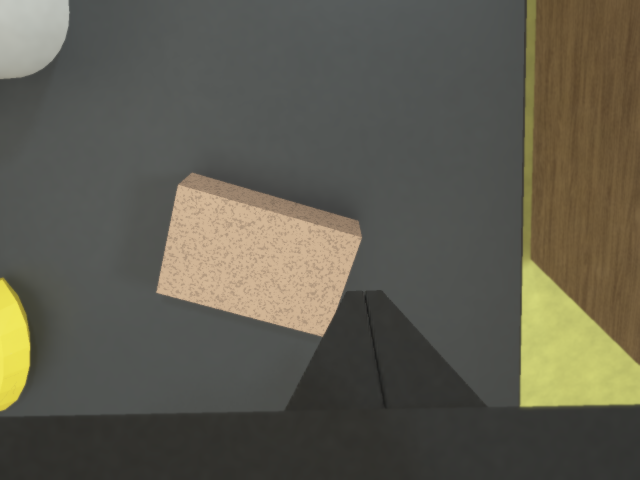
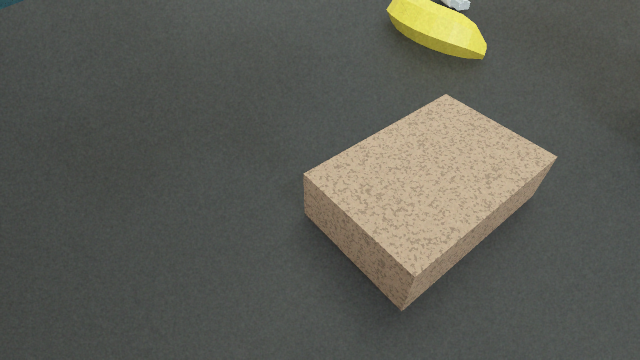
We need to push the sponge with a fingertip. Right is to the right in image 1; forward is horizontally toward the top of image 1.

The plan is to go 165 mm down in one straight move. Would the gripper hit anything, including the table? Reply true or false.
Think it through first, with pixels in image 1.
Path of the gripper's tip: [364, 297] to [343, 172]
Height above the table: 156 mm to -10 mm
After 156 mm, a finger hits the table at [344, 179].
Answer: true
